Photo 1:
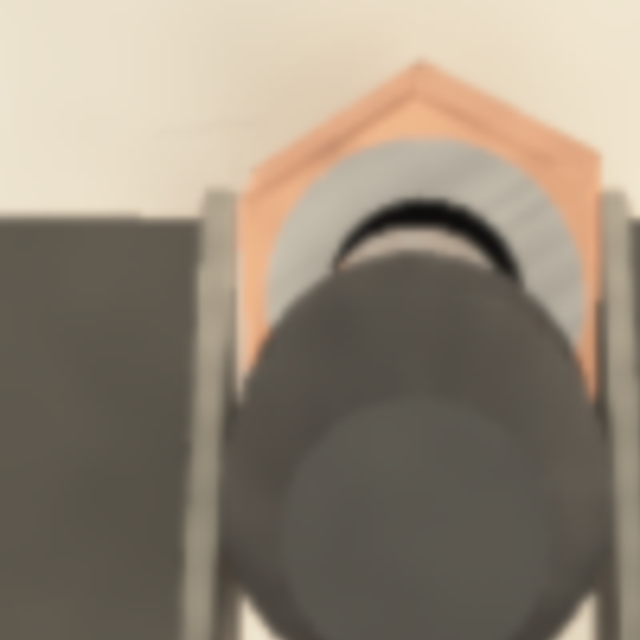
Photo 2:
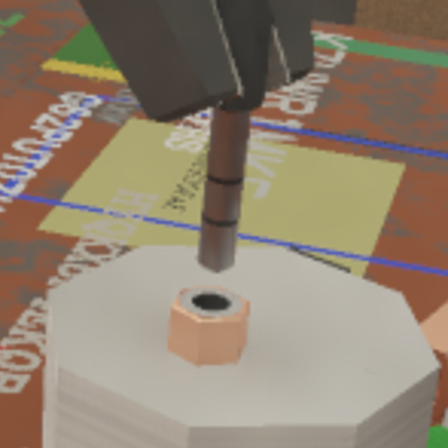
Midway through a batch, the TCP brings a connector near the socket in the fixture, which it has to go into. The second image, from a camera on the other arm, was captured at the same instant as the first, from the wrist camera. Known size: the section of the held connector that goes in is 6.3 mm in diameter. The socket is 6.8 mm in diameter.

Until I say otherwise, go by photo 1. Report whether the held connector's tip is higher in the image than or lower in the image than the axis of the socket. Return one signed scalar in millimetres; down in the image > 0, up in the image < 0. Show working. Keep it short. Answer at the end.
Tip at [416, 326], socket at [425, 298]
Gap along the axis ≈ 6.8 mm
Pushed straight in, it lands at [421, 296]
Its miss has a component of 1.8 px up in the image
Scale that way ≈ 30.06 px/mm
Offset = 1.8 / 30.06 = 0.1 mm
Final answer: -0.1
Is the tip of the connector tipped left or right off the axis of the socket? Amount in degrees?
left, 2°
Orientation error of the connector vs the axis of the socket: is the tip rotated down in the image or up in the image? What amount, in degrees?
down, 3°
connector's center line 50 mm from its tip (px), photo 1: [416, 533]
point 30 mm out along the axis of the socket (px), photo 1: [396, 451]
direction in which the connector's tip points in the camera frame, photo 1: [0.01, 0.13, 0.99]
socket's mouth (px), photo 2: [211, 302]
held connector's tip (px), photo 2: [215, 265]
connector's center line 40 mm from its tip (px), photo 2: [240, 37]
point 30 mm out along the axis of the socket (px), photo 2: [226, 135]
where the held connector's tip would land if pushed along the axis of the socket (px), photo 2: [211, 302]
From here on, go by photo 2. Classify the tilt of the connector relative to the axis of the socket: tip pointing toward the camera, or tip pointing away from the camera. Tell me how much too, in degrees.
away, 3°
